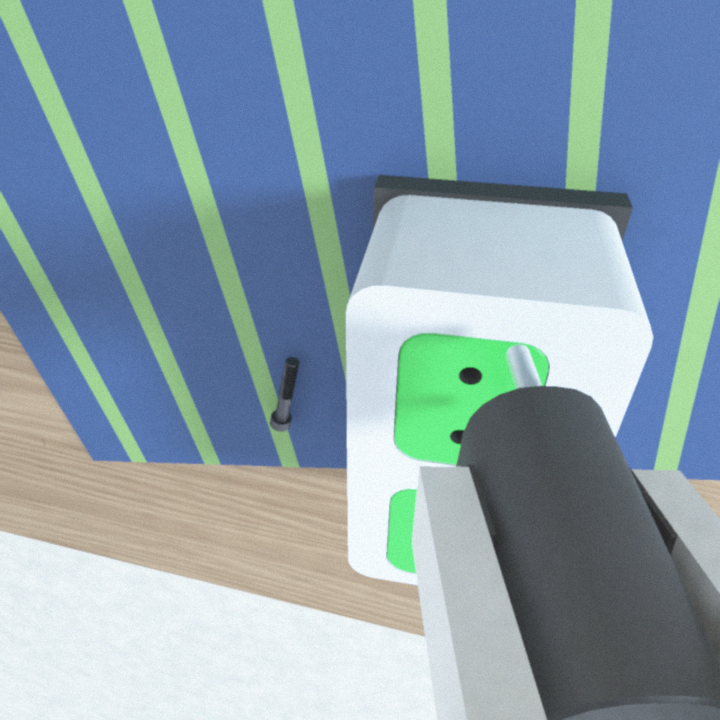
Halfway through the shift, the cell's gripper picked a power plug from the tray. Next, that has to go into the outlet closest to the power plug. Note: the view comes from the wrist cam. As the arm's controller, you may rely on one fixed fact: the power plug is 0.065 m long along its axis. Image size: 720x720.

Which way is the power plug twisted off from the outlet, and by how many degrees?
Clockwise, 2.1°
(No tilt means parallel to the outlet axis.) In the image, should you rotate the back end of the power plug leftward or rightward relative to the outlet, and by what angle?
Leftward, 10.8°
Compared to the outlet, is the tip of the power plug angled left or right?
Left.
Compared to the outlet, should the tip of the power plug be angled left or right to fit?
Right.
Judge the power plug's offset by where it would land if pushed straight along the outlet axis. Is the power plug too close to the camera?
Yes.
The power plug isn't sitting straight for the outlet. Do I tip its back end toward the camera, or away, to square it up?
Toward
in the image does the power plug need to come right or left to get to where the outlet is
left
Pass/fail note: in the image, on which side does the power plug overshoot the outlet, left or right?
Right
